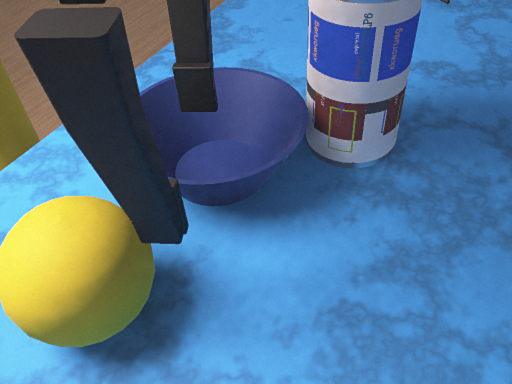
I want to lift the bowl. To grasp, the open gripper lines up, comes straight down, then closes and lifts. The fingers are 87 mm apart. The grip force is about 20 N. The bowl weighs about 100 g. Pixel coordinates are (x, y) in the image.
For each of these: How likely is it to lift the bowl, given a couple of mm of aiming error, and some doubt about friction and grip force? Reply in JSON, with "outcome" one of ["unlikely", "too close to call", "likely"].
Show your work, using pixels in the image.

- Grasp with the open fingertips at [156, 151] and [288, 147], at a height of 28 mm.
Way in: a finger hits the bowl at [298, 134].
Answer: {"outcome": "unlikely"}
